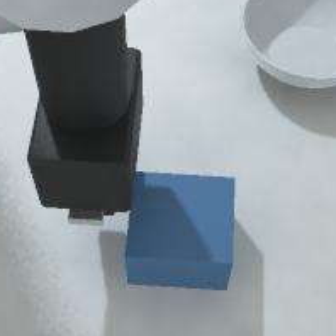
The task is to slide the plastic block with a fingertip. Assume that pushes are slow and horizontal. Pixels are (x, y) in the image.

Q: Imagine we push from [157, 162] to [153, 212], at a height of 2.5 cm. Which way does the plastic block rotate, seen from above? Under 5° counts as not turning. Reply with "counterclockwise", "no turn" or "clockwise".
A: counterclockwise
